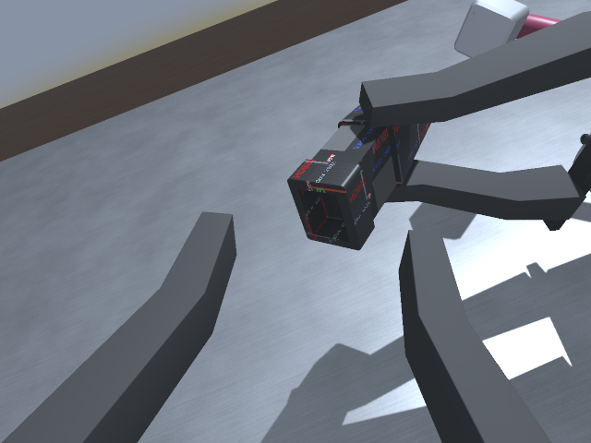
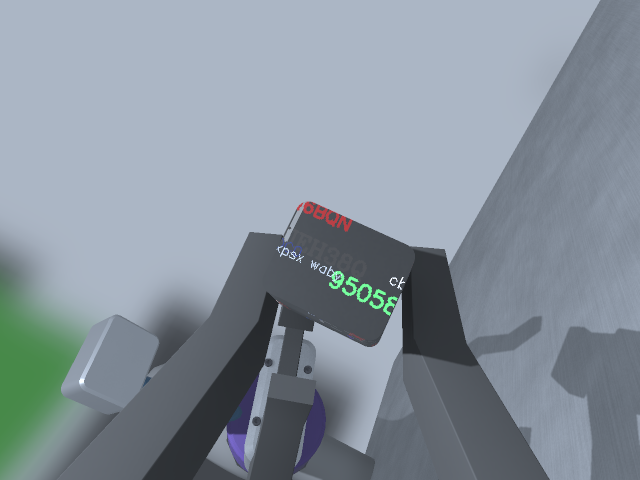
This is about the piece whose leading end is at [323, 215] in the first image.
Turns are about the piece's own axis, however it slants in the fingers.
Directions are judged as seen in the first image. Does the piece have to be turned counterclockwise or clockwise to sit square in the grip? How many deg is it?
20° clockwise

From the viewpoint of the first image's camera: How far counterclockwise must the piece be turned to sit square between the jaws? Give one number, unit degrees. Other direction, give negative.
-20

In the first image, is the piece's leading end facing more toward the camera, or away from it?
Toward
